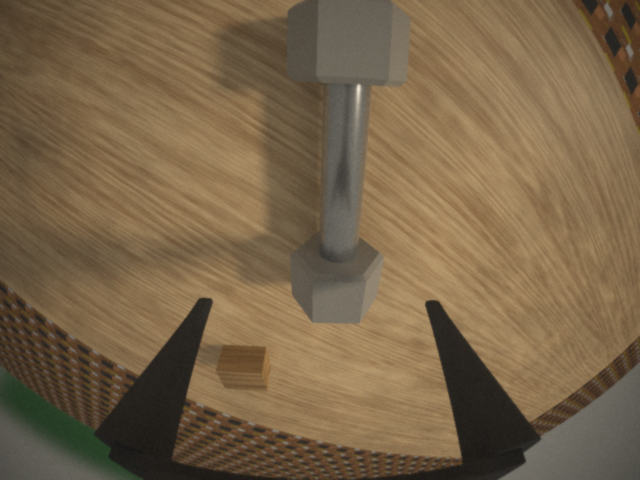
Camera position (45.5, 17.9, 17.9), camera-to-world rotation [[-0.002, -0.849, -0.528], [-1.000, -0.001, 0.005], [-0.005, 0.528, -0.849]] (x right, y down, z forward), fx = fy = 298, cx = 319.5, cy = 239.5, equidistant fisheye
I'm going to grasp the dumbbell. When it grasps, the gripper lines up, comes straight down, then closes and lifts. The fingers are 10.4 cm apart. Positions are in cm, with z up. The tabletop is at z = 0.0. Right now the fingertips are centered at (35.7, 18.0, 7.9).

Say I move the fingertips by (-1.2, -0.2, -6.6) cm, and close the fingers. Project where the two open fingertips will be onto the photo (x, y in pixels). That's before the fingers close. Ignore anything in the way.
(246, 247) and (397, 249)

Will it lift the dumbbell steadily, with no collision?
No

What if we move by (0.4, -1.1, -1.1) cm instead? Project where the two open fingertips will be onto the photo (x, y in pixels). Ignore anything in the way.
(237, 280) and (440, 281)

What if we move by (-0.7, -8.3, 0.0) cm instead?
(382, 312) and (544, 301)

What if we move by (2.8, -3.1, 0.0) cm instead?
(268, 253) and (497, 254)

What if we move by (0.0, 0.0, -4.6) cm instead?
(234, 248) and (404, 250)
